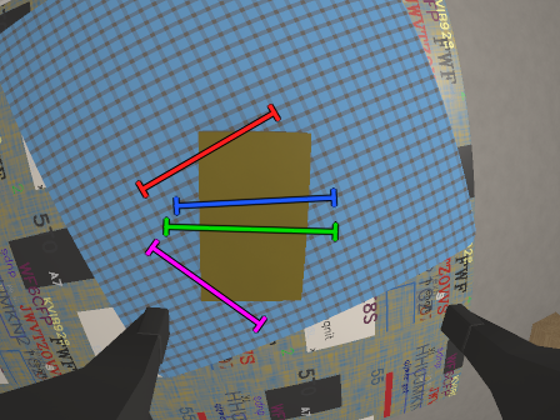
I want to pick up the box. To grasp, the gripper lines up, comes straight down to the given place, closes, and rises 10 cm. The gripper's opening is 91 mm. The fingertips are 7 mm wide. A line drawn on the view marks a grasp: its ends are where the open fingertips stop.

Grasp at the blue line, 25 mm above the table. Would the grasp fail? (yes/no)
no
